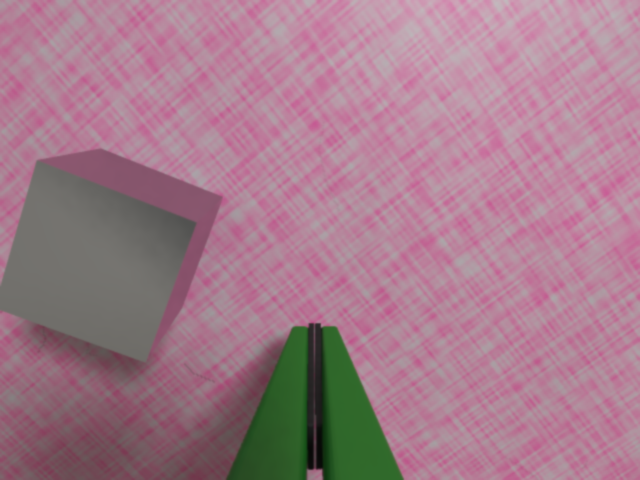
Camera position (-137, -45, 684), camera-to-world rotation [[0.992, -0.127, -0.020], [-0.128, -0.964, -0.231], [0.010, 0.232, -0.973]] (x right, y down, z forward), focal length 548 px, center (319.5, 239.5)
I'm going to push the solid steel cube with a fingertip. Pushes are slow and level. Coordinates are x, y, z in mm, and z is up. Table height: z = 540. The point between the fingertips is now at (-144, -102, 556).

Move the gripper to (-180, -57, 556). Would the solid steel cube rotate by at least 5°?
Yes
